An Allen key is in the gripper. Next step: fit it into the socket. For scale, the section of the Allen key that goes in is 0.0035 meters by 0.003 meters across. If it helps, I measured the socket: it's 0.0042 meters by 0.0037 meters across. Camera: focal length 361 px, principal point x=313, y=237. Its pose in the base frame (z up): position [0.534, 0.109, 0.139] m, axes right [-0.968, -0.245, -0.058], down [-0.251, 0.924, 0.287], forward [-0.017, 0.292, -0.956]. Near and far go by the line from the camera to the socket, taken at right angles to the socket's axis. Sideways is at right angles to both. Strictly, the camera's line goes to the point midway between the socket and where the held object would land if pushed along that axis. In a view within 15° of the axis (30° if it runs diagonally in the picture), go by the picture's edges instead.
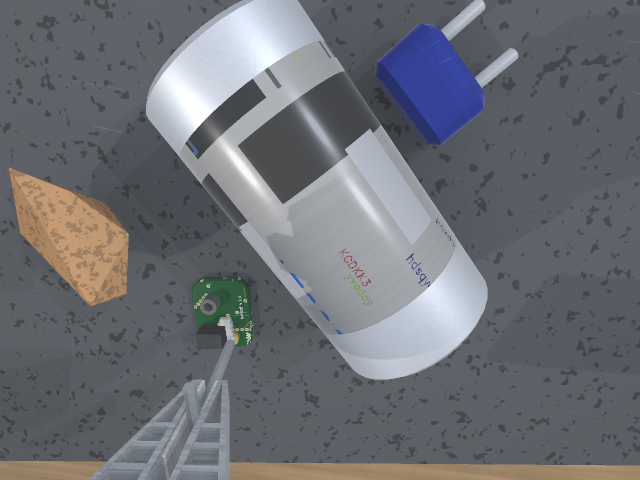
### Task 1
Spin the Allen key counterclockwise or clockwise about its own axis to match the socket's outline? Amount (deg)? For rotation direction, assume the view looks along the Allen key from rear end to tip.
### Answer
Can't tell exactly from this view: somewhere between 7° clockwise and 25° counterclockwise. A closer look or another angle would help.
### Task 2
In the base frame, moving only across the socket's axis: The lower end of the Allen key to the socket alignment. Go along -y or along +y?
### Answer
-y
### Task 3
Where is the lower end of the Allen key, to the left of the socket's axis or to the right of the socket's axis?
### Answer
right
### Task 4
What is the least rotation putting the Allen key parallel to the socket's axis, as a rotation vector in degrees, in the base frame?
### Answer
[1, 2, 0]
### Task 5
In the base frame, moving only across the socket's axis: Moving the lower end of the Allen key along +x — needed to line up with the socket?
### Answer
yes
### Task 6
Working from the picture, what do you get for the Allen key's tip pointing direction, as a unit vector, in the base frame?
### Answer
[0.04, -0.01, -1.00]
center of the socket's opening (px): x=208, y=307
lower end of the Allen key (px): x=230, y=342
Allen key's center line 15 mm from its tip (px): x=220, y=368
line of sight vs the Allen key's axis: 37°
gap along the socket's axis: 15.0 mm
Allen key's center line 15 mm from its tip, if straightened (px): x=218, y=367
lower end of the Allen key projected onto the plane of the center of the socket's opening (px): x=240, y=322
